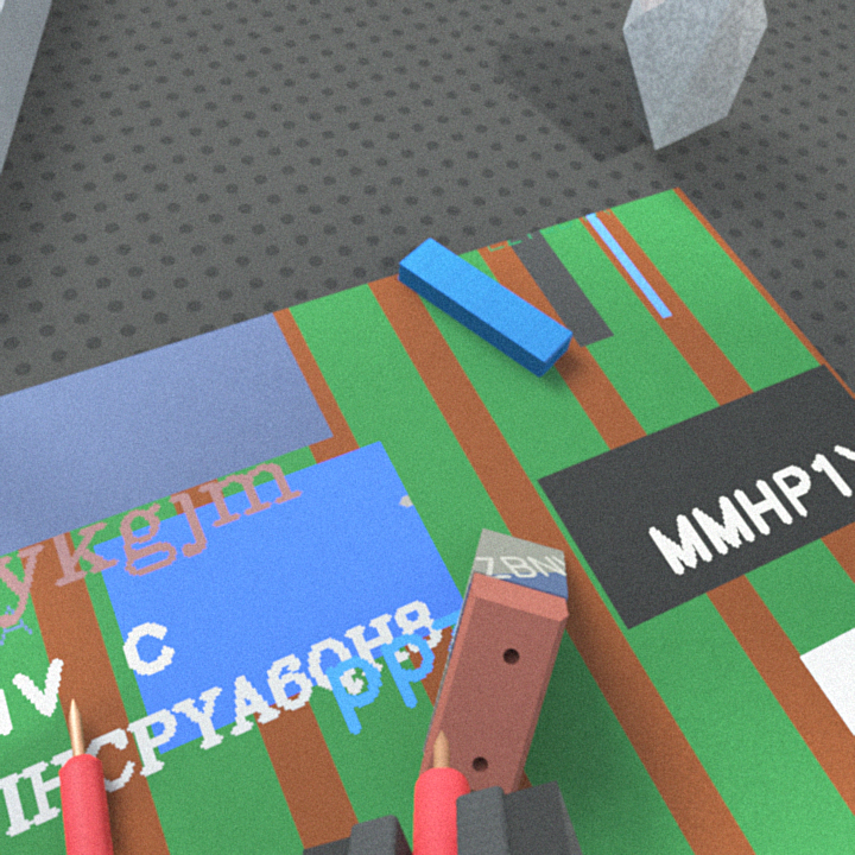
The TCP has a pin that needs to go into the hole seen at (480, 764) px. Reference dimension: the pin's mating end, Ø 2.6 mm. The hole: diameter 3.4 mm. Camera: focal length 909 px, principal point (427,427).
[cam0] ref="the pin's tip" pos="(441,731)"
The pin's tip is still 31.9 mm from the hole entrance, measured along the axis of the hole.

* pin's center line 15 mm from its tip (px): (442,791)
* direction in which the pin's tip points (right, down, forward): [0.01, -0.31, 0.95]
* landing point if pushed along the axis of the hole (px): (454,669)
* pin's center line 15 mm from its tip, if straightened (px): (433,769)
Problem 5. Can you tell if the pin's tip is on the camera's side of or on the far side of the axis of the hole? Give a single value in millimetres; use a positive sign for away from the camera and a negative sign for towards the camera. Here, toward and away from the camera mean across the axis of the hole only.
-19.0
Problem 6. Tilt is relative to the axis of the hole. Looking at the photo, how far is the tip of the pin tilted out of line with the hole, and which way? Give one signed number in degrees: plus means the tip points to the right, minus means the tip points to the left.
-7°
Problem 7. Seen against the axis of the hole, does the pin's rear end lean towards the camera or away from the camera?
away
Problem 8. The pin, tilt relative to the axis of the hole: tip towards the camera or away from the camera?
towards
